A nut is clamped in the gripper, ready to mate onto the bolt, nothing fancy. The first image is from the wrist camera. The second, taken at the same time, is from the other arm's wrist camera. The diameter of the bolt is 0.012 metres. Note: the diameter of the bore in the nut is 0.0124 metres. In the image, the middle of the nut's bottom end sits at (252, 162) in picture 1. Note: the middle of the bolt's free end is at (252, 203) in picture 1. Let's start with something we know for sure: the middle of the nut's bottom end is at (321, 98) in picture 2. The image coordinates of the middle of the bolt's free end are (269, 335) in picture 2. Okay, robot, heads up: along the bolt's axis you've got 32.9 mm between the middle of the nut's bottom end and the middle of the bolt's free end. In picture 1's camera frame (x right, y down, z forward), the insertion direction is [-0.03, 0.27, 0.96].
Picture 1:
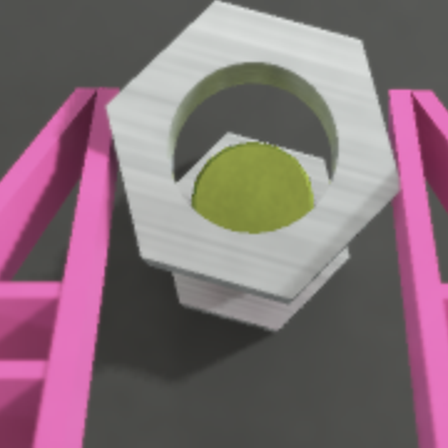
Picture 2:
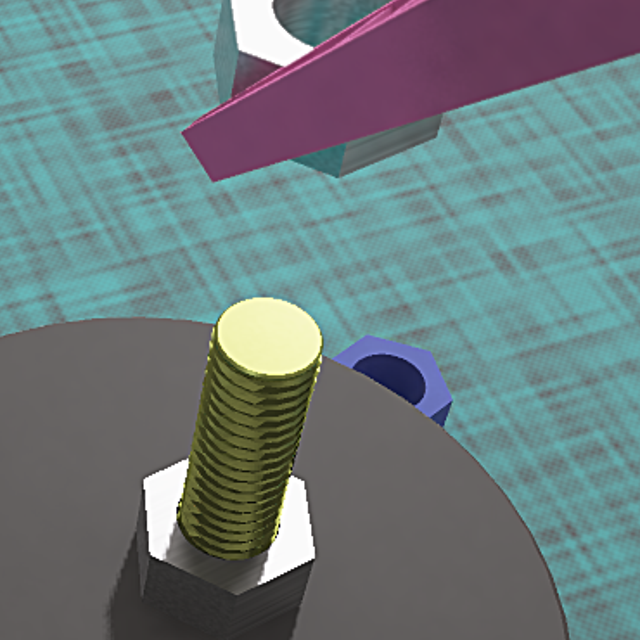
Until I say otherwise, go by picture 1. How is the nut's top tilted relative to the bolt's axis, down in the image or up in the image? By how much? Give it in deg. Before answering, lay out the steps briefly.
Lower end at (252, 162)
10 mm back along its center line: (253, 147)
If it were straight, that would be at (252, 147)
The difference has a component of 0.0 px up in the image
At about 13.89 px/mm, that's 0.0 / 13.89 = 0.0 mm
Its top leans asin(0.0 / 10) = 0° that way
Answer: 0°
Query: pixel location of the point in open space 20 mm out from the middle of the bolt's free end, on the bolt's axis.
(253, 181)
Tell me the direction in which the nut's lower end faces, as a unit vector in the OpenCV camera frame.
[-0.03, 0.27, 0.96]
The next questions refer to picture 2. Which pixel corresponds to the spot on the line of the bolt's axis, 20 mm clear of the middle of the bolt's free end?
(299, 199)
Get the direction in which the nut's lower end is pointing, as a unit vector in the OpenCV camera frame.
[0.00, 0.65, 0.76]
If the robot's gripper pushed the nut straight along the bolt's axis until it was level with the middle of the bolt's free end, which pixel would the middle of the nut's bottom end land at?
(268, 335)
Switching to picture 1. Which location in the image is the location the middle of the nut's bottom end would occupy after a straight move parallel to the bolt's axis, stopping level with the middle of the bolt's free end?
(252, 202)
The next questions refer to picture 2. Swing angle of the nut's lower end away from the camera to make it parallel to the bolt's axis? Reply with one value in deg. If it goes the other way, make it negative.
0
